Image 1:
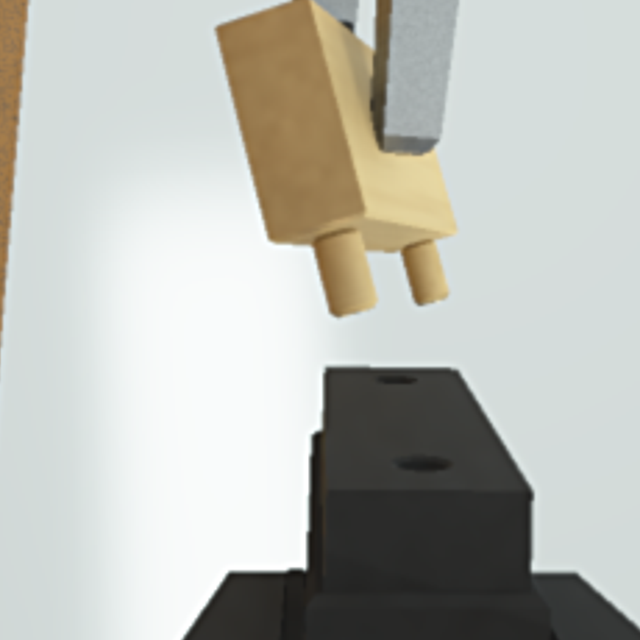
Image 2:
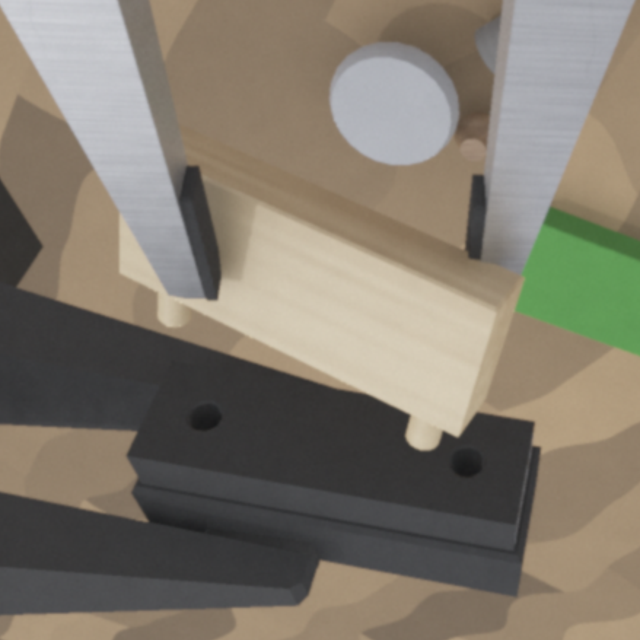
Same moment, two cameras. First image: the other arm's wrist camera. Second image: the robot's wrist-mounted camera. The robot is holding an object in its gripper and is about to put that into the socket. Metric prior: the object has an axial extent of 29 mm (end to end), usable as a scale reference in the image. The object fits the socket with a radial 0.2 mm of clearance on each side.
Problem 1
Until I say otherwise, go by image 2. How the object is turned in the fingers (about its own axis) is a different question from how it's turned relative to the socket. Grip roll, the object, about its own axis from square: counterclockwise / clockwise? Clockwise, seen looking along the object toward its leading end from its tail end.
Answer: clockwise
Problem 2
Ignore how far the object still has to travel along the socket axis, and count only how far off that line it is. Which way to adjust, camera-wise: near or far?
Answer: Near.
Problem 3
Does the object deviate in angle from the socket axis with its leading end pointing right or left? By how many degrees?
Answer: 16 degrees left
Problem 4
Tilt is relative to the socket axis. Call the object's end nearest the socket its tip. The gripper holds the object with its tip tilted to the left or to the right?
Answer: The tip is tilted to the left.
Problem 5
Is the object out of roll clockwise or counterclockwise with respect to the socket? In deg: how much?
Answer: 15 degrees clockwise
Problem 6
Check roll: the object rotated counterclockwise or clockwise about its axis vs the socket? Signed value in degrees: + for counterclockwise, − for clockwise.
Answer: -15
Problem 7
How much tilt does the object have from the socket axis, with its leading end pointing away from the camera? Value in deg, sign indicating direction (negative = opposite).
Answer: -10
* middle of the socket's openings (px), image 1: (406, 415)
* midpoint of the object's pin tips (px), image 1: (400, 307)
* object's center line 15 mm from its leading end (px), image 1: (365, 177)
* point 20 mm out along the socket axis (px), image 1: (411, 239)
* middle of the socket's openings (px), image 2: (333, 438)
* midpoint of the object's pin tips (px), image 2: (294, 378)
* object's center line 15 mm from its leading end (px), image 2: (306, 297)
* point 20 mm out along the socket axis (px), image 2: (317, 362)
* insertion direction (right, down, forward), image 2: [-0.01, 0.60, 0.80]
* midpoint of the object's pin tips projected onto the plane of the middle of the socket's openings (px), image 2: (306, 425)
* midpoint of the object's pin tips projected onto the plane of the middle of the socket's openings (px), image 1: (396, 424)
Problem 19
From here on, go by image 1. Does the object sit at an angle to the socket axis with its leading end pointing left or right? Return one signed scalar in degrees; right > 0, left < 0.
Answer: 17
